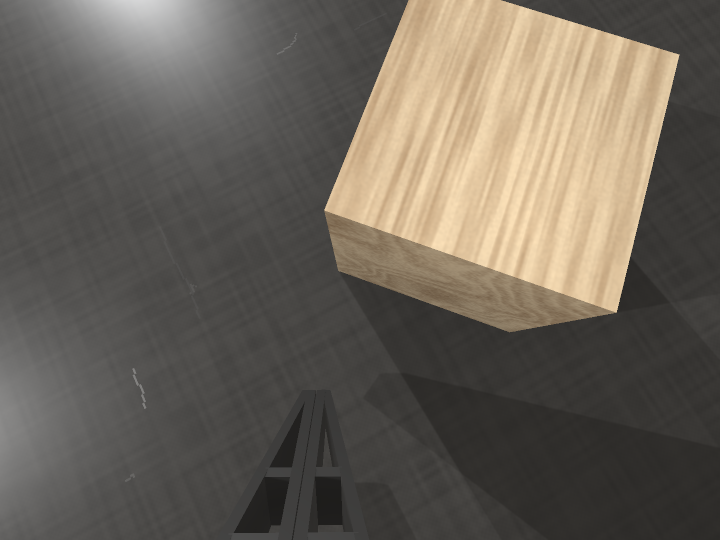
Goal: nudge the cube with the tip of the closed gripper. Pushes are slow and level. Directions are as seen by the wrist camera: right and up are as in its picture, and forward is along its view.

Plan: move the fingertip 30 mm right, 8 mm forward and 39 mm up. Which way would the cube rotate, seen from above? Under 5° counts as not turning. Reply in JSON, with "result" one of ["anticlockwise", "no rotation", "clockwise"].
{"result": "no rotation"}
